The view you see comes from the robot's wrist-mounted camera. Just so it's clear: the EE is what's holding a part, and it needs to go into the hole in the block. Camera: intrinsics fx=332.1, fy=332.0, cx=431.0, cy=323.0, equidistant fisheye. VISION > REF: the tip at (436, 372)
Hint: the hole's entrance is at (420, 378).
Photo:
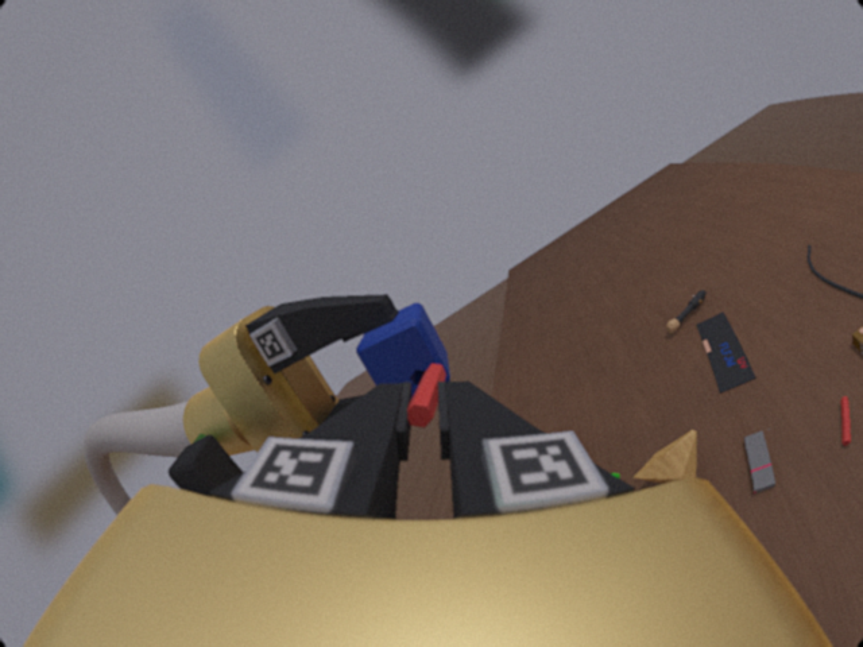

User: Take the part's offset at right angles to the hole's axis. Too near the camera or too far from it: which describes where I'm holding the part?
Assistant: Too near the camera.

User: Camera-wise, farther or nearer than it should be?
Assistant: Nearer

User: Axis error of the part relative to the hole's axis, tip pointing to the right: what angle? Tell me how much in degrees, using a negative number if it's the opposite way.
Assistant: +7

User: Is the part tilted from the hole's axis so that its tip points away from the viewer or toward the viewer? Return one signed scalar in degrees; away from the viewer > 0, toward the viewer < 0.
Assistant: +9

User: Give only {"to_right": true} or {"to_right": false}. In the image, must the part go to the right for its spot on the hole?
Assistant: {"to_right": false}

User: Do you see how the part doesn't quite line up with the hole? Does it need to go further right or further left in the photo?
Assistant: It needs to go further left.
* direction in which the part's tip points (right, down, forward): [0.12, -0.14, 0.98]
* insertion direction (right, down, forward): [0.00, -0.29, 0.96]
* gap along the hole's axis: 1.5 mm
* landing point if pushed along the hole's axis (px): (436, 371)
